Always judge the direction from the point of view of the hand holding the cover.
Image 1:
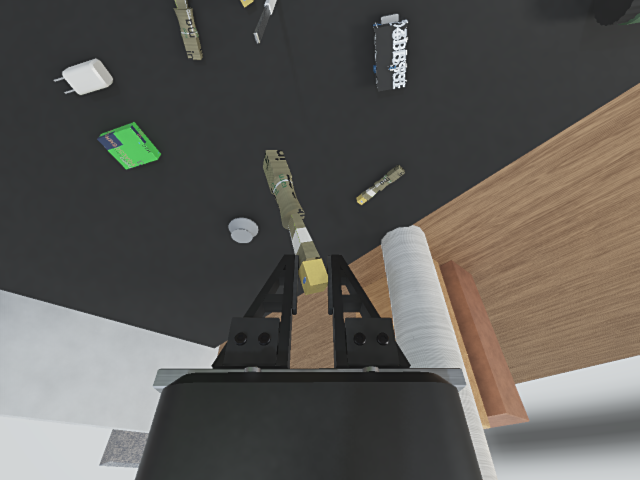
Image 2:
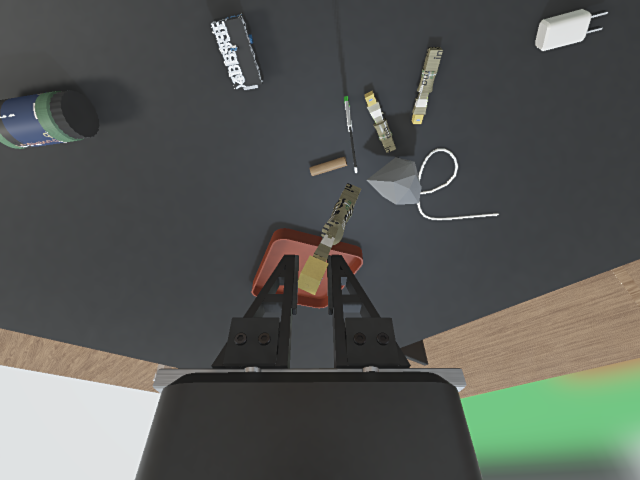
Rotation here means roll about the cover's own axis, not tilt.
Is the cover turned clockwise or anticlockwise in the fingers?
Clockwise
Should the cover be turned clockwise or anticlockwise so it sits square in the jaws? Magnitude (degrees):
Anticlockwise, 15°
